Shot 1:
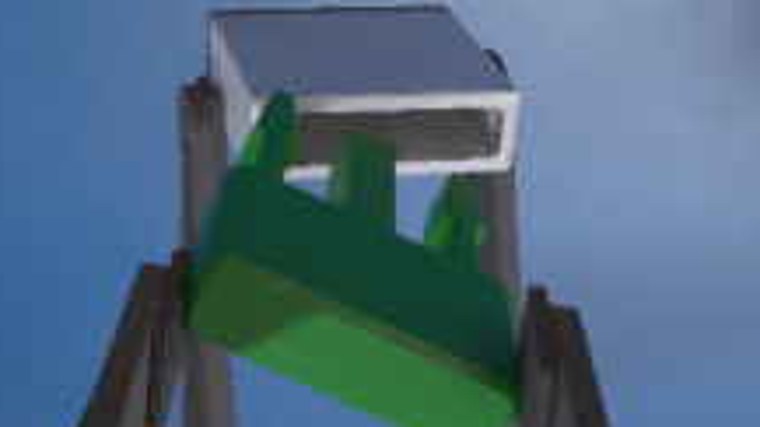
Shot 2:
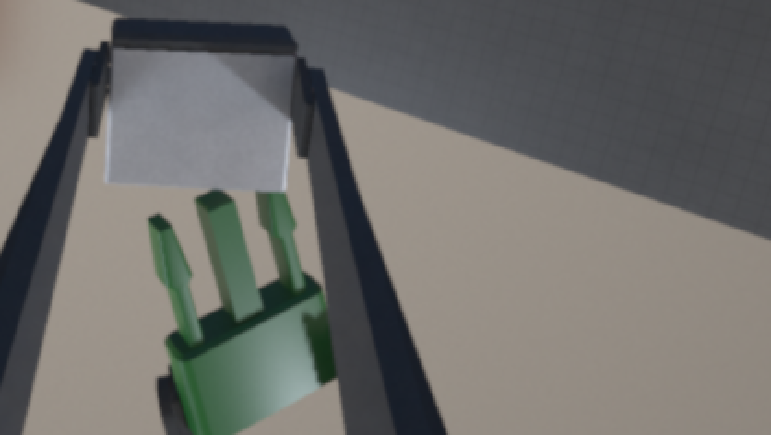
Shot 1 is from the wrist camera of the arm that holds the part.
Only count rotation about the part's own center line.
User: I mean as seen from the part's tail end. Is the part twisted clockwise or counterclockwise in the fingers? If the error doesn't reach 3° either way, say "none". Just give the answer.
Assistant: Clockwise
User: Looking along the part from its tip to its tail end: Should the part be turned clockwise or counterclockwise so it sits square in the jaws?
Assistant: Clockwise
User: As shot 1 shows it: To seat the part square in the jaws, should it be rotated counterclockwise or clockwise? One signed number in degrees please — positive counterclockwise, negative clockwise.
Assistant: +21
